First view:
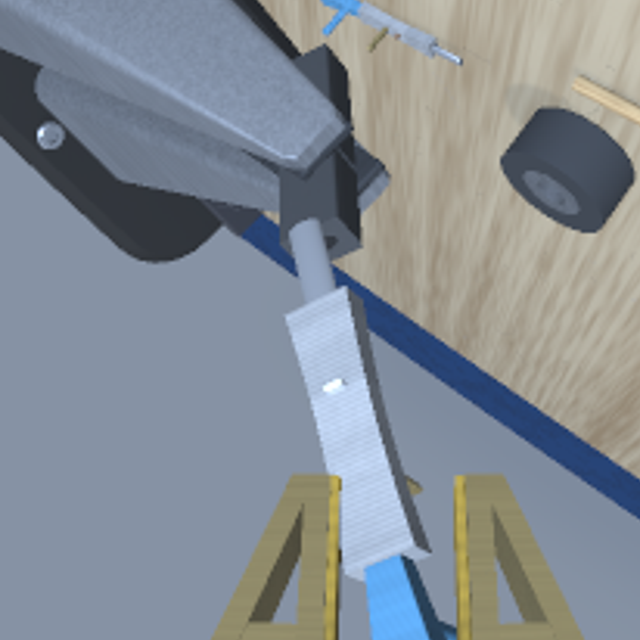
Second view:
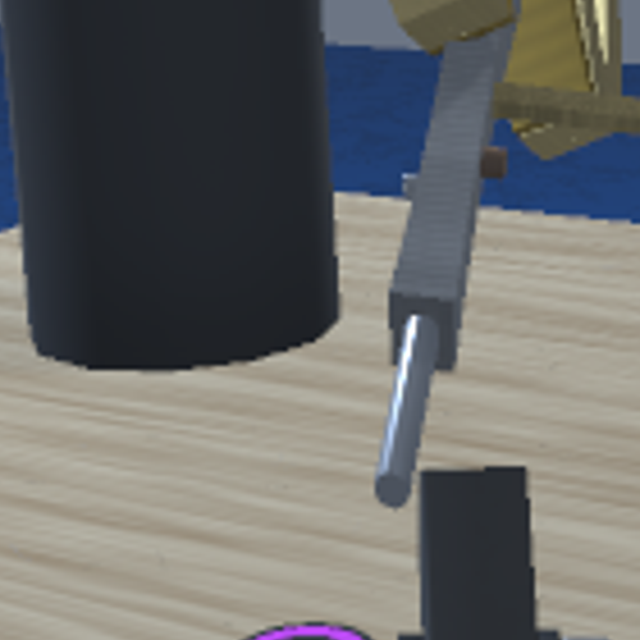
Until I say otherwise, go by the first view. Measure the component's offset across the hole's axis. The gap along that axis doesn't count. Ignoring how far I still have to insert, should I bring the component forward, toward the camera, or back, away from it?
I should bring it back.

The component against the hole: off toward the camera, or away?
toward the camera

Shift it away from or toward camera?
Away

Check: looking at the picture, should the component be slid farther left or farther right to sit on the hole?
Farther right

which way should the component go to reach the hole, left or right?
right

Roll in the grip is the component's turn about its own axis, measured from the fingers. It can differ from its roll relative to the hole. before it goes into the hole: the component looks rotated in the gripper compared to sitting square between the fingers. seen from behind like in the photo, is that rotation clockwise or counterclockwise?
counterclockwise

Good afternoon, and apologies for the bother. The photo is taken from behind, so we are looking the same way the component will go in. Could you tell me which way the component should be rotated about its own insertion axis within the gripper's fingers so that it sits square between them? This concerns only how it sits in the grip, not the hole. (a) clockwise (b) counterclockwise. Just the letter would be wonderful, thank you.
a

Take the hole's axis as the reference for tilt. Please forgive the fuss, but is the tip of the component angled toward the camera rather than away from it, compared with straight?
Yes

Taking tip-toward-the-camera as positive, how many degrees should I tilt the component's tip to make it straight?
-8 degrees

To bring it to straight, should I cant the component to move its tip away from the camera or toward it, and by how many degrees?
Tip away from the camera, 8°

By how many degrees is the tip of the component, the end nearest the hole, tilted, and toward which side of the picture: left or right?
9° to the left

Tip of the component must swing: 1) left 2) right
2
